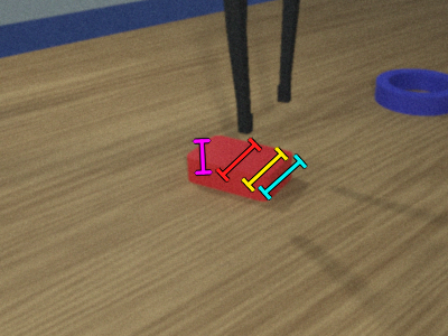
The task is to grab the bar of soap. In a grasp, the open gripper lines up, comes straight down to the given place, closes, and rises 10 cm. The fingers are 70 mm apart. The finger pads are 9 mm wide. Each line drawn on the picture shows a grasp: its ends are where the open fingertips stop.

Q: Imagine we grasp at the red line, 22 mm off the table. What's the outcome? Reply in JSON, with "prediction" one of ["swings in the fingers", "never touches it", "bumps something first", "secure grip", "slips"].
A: {"prediction": "secure grip"}
